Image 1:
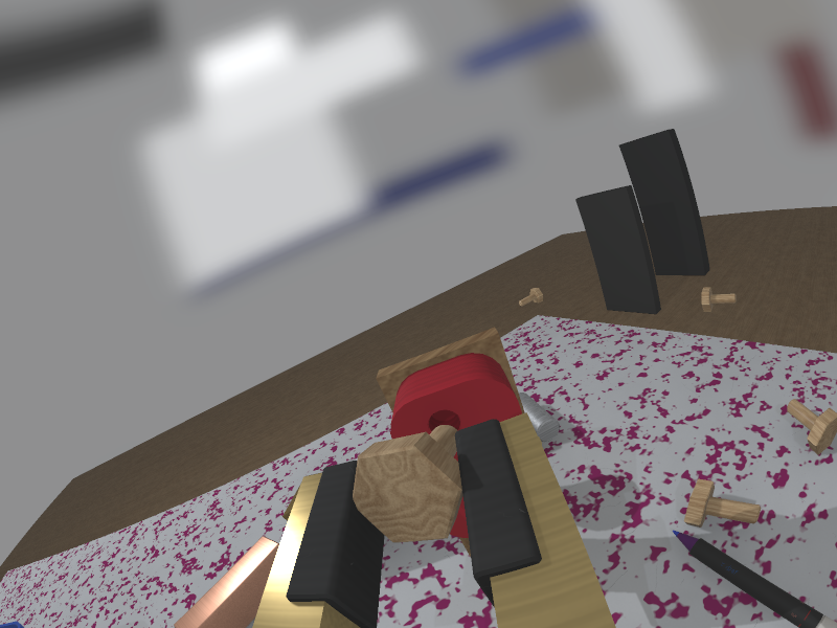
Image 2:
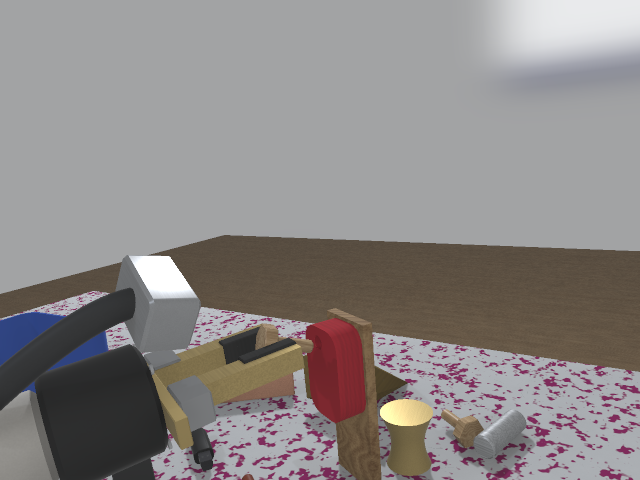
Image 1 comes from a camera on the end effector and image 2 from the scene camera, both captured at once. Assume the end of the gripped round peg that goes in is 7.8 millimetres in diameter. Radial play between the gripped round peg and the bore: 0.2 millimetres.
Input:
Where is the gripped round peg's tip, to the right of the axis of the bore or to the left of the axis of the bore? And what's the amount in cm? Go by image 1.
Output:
Right, 0.04 cm

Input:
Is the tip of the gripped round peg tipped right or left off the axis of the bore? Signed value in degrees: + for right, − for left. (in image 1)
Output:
15.3

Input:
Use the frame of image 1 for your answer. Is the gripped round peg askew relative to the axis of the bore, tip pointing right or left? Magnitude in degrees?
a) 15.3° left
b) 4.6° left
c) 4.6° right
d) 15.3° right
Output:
d

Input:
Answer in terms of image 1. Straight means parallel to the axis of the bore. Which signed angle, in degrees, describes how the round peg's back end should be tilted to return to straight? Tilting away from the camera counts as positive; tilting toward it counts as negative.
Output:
+14.3°

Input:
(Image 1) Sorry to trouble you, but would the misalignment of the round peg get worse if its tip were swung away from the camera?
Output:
Yes

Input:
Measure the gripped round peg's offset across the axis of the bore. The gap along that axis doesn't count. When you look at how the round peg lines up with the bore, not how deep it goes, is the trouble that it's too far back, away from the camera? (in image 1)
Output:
Yes

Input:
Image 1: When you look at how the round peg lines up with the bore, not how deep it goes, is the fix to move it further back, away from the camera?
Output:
No
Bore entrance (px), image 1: [444, 424]
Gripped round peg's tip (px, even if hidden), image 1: [446, 437]
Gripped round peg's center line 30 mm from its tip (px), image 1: [405, 495]
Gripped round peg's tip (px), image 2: [311, 346]
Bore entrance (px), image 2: [317, 342]
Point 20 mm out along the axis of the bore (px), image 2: [288, 351]
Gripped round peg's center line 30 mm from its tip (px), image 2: [263, 341]
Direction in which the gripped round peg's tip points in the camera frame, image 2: [0.91, 0.17, 0.37]
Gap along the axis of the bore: 0.45 cm
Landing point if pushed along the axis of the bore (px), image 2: [318, 344]
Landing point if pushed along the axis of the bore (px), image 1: [446, 428]

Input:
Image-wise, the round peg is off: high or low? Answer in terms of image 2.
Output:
Low

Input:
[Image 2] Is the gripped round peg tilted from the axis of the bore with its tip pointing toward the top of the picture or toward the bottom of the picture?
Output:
Down
